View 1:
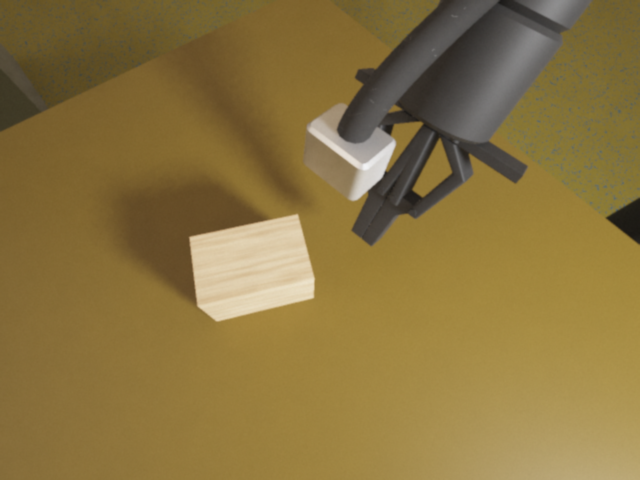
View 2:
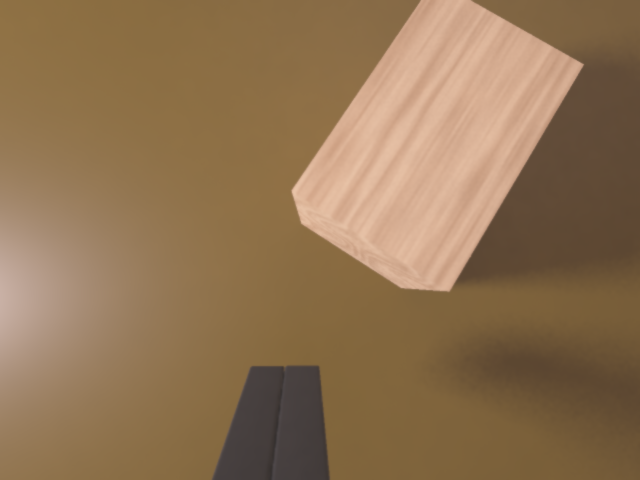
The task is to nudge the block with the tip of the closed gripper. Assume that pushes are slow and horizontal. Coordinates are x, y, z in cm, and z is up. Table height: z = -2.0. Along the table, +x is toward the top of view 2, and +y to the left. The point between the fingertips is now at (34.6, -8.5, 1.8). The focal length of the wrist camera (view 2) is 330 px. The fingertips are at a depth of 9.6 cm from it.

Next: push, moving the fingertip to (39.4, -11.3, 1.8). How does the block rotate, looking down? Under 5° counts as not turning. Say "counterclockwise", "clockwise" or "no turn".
no turn

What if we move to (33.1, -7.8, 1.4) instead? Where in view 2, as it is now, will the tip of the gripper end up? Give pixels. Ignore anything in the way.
(262, 436)

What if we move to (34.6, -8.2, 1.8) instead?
(275, 389)
